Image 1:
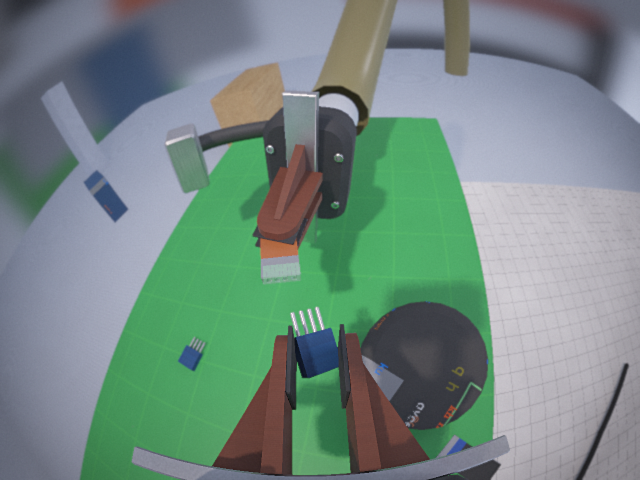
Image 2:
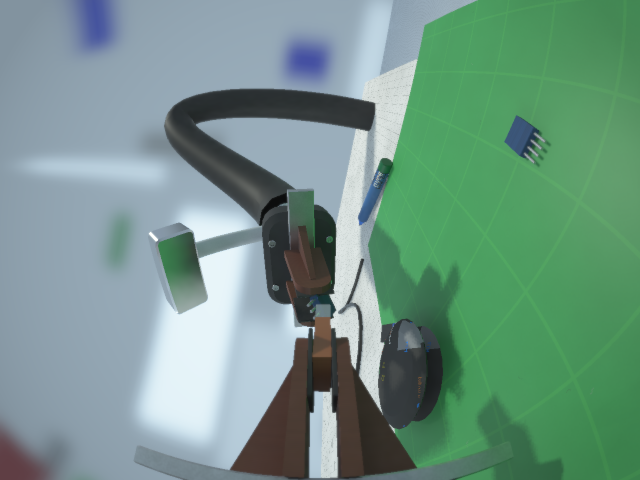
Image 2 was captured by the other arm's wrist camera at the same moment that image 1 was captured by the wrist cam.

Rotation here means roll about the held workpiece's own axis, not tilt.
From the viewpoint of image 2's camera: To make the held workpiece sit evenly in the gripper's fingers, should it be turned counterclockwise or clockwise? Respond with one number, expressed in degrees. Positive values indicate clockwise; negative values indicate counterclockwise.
32
